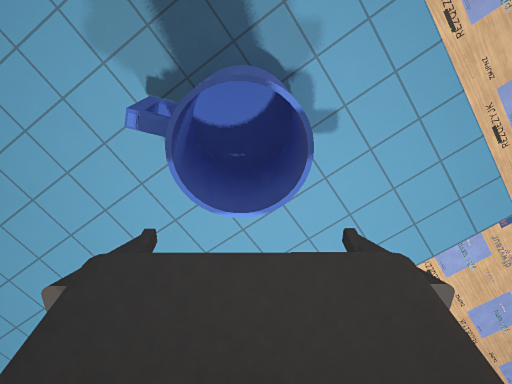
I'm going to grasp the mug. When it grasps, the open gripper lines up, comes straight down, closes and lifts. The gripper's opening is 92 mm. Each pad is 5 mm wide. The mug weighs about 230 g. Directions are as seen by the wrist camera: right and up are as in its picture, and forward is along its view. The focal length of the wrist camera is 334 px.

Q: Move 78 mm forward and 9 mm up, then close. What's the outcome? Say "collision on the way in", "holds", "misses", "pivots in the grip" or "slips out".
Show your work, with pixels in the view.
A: Open fingertips: [188, 209] and [314, 209]
Their height above the table: 55 mm
Way in: clear.
Between the pads: nothing. They close 6 mm to the side of it.
Answer: misses
